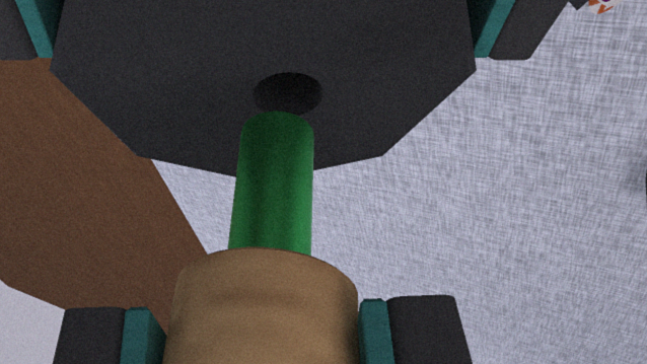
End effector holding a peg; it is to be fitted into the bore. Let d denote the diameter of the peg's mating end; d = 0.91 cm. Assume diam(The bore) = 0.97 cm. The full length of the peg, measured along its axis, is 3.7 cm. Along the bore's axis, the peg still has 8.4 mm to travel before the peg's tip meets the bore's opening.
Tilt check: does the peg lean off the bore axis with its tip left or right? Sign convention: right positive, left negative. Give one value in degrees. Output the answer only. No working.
5
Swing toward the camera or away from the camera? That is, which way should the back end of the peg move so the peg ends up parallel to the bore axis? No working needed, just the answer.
away
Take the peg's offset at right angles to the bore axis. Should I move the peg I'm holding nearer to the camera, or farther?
I should move it farther.
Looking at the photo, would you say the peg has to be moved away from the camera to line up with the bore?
Yes
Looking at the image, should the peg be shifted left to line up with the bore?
No
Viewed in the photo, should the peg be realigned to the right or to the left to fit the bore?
Right
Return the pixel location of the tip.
(277, 135)
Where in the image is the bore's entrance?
(287, 95)
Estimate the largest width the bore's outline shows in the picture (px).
71 px
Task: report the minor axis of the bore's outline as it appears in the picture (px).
44 px
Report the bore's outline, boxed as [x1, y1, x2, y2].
[252, 72, 323, 116]
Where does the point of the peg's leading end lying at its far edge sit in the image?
(278, 158)
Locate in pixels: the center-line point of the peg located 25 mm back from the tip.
(263, 325)
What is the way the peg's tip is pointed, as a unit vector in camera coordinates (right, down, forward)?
[0.09, -0.78, 0.62]
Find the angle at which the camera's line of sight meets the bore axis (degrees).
51°
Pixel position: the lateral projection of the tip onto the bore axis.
(290, 146)
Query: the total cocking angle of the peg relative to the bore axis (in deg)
7°
